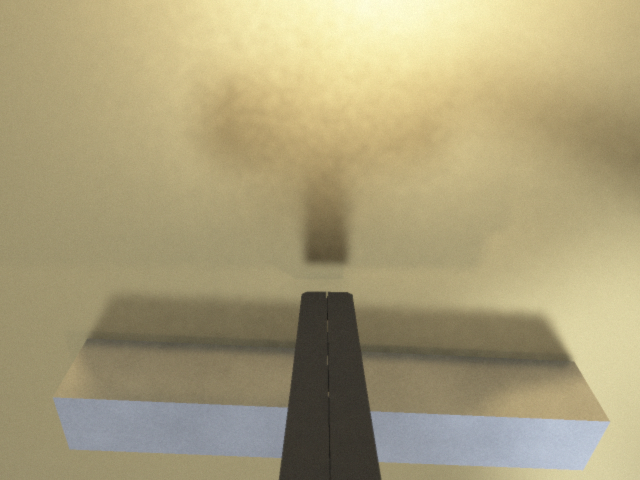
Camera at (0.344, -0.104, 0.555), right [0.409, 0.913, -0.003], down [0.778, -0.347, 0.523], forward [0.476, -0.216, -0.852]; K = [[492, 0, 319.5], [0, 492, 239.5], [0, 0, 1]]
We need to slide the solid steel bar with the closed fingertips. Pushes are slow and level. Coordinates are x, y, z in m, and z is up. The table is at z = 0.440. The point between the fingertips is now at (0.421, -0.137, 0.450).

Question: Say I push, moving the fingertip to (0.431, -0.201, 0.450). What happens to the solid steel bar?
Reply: It slides, and turns counterclockwise by about 10° (seen from above).

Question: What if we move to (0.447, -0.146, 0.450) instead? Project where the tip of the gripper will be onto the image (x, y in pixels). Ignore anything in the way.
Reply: (331, 370)
